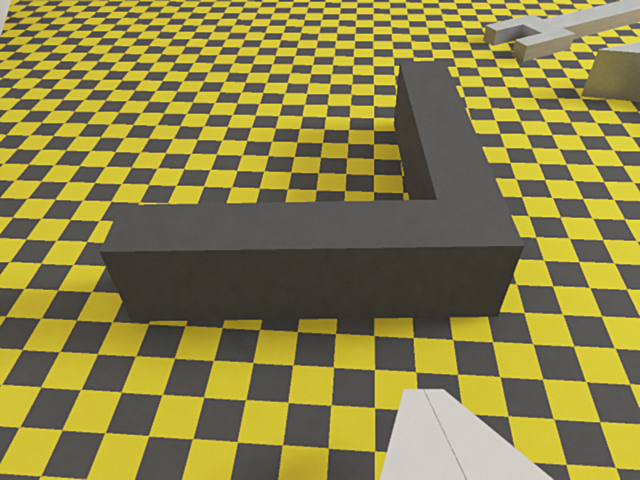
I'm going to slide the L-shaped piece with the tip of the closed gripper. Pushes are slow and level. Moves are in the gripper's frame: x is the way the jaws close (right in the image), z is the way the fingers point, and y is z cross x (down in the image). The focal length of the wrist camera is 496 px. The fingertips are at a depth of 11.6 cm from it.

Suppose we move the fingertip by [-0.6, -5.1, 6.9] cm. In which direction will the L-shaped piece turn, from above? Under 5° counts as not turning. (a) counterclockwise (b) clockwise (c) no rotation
c

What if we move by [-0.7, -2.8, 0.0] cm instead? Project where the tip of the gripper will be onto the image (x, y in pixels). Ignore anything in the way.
[394, 284]
